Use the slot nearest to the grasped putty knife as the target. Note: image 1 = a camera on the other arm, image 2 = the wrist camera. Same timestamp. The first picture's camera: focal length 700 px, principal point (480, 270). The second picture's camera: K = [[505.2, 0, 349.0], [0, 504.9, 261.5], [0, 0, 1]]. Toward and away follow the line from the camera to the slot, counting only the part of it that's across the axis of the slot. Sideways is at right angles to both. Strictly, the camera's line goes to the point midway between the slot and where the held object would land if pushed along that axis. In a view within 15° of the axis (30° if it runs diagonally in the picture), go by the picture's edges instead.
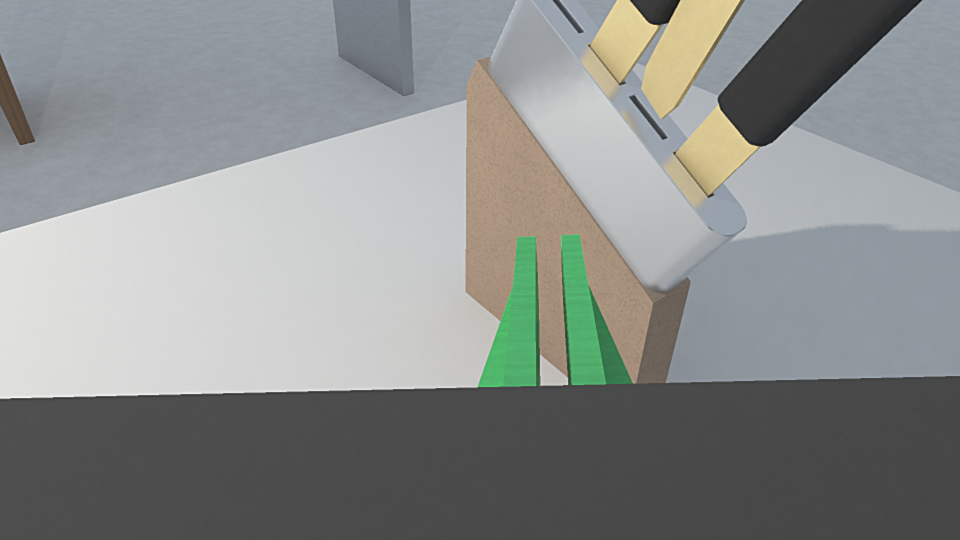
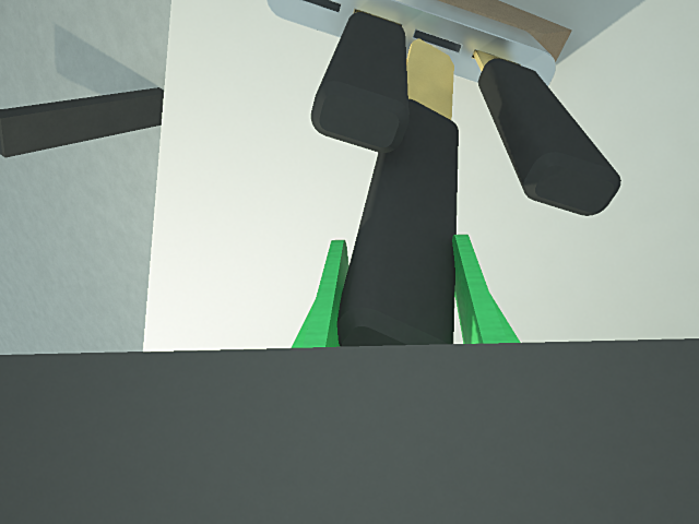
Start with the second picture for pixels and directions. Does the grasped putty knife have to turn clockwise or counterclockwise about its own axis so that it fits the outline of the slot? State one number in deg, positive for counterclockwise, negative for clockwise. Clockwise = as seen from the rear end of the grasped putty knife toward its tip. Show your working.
Across its tip, its midline runs from (418, 39) to (448, 56)
Matched to the slot, that would run from (416, 42) to (449, 53)
So it's rolled about 10° clockwise
So: 10
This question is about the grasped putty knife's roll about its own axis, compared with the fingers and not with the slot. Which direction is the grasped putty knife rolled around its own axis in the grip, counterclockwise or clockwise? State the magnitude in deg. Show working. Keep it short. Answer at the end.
Across its tip, its midline runs from (418, 39) to (448, 56)
Square in the fingers, that would run from (415, 48) to (451, 47)
So it's rolled about 31° clockwise
So: Clockwise, 31 deg
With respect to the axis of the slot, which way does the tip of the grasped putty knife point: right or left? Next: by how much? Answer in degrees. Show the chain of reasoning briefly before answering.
Tip at (433, 48)
50 mm back along its center line: (425, 107)
If it were straight, that would be at (442, 89)
The difference has a component of 16.0 px left
At about 3.53 px/mm, that's 16.0 / 3.53 = 4.5 mm
Its rear end leans asin(4.5 / 50) = 5° that way, so its tip points right
So: Right, 5 deg
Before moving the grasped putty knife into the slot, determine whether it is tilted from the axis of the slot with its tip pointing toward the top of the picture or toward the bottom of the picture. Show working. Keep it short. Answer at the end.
Tip at (433, 48)
50 mm back along its center line: (425, 107)
If it were straight, that would be at (442, 89)
The difference has a component of 19.1 px toward the bottom of the picture
At about 3.52 px/mm, that's 19.1 / 3.52 = 5.4 mm
Its rear end leans asin(5.4 / 50) = 6° that way, so its tip points toward the top of the picture
So: Up
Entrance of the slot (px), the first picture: (649, 116)
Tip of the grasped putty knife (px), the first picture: (652, 103)
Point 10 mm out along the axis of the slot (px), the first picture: (665, 95)
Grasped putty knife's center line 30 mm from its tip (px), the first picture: (694, 29)
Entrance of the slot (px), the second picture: (437, 41)
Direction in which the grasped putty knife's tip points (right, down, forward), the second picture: [0.17, -0.66, 0.73]
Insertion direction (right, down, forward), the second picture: [0.08, -0.58, 0.81]
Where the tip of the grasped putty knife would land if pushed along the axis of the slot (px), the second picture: (432, 44)
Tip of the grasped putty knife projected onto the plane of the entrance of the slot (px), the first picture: (643, 114)
